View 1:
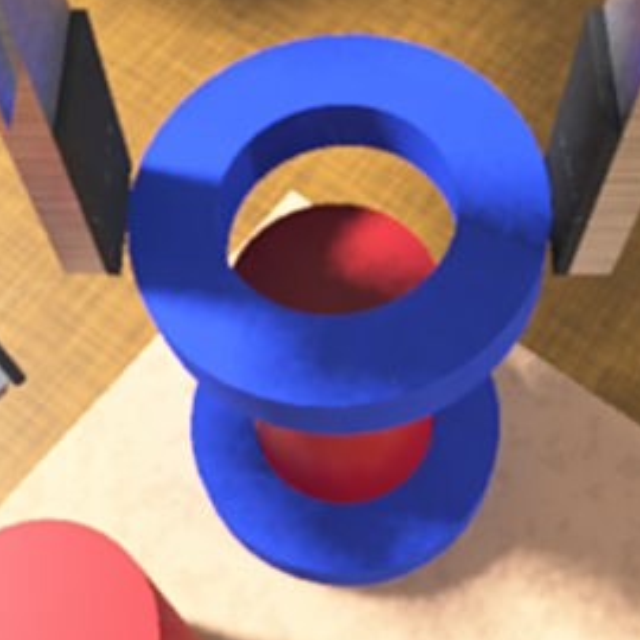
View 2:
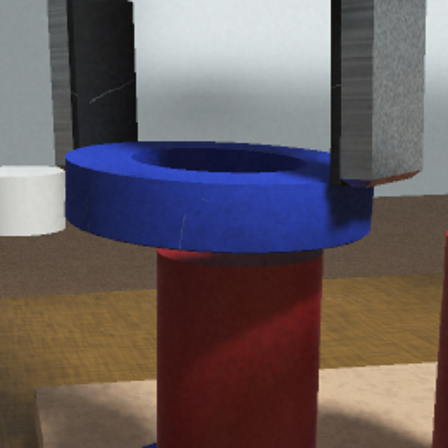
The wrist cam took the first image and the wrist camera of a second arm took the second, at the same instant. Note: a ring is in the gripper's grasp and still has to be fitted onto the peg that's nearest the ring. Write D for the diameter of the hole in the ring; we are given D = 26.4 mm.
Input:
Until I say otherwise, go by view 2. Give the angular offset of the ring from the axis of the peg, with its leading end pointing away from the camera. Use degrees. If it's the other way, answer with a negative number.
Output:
+2

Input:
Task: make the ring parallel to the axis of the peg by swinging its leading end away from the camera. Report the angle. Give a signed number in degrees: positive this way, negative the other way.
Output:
-2

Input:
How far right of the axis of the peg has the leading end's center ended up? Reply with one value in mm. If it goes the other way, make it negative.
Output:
-3.7

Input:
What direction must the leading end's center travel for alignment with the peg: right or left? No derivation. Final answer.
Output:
Right

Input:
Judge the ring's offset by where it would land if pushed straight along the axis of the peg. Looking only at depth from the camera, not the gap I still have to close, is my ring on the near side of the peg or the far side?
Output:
It's on the near side.

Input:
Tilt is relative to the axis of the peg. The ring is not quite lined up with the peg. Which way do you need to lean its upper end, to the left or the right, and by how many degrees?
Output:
To the left, 2°

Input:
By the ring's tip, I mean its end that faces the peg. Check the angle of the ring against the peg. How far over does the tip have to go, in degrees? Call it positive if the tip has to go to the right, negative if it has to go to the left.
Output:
+2°
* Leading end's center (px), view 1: [342, 243]
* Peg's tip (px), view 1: [332, 297]
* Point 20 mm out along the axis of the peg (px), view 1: [324, 213]
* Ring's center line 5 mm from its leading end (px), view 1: [338, 222]
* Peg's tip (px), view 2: [239, 249]
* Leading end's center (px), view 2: [215, 218]
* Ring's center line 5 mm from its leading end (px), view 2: [217, 186]
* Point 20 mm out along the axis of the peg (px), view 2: [241, 119]
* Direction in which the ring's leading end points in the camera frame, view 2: [-0.03, 0.97, 0.24]
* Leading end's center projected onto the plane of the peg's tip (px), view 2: [215, 252]
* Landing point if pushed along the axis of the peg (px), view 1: [343, 264]

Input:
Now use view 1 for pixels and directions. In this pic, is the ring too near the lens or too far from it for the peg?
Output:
Too far
